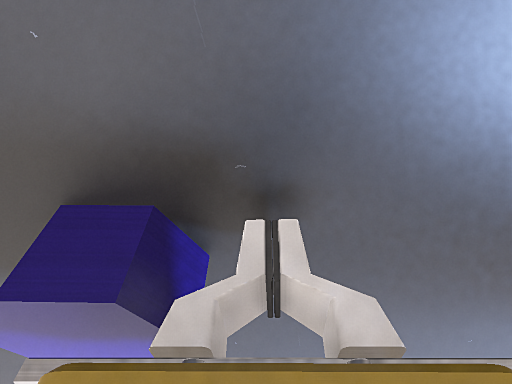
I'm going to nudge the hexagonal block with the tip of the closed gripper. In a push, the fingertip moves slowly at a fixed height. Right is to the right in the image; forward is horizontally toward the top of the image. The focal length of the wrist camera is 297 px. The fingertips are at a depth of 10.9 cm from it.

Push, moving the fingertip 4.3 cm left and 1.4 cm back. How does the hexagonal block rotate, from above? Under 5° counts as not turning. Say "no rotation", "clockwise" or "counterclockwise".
no rotation
